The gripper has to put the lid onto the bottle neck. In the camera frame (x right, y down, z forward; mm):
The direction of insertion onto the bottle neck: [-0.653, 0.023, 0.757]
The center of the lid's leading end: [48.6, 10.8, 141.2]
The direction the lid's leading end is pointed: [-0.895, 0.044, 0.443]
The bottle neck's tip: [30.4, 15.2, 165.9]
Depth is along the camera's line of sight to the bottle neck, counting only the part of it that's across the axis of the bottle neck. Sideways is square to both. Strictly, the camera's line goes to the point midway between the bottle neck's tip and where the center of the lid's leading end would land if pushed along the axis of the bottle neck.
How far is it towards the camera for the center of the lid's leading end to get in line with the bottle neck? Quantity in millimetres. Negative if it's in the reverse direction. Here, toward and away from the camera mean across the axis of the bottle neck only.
-2.6
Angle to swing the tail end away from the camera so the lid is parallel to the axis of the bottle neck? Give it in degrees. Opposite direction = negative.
-23
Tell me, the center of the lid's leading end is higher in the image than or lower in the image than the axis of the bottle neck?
Higher
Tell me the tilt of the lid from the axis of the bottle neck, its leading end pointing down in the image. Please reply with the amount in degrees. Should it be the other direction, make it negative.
3
